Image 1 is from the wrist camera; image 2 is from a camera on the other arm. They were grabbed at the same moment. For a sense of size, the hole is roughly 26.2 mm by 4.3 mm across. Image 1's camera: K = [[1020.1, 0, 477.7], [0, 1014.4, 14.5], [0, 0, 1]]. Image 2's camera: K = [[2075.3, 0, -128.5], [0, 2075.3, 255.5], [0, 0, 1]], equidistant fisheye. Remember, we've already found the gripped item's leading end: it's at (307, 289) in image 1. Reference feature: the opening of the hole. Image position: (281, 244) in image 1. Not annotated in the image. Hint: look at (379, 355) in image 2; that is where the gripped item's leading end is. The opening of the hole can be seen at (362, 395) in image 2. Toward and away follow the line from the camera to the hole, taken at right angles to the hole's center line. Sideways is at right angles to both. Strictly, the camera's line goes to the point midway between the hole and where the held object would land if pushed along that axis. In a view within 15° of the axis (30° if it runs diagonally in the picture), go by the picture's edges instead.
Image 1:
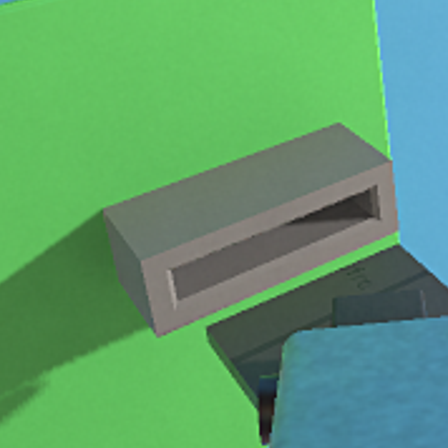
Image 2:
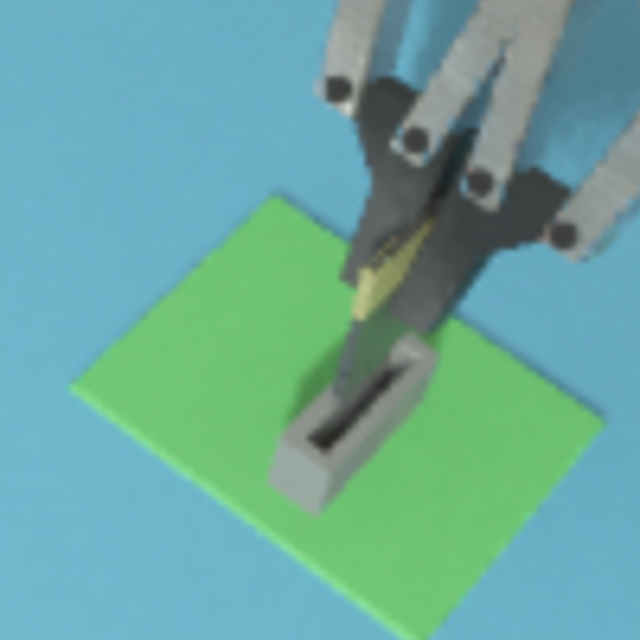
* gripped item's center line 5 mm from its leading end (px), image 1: (328, 312)
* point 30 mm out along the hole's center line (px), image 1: (415, 381)
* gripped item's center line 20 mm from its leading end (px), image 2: (400, 278)
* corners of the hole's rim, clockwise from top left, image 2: (395, 341), (416, 355), (327, 451), (306, 436)
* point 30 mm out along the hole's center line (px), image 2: (399, 285)
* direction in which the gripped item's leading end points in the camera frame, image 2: [0.02, 0.64, 0.77]
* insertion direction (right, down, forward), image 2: [-0.01, 0.62, 0.79]
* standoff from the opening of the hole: 9.8 mm
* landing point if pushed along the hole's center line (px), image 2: (367, 389)
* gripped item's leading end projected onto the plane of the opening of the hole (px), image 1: (269, 249)

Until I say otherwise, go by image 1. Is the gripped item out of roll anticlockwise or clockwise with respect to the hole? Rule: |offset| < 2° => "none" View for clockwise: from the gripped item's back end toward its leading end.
none

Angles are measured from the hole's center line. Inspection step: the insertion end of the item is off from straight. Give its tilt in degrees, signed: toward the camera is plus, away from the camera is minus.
2°

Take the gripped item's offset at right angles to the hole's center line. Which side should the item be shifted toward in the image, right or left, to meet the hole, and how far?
Right, 1.4 mm

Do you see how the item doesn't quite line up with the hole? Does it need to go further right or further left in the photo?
It needs to go further right.
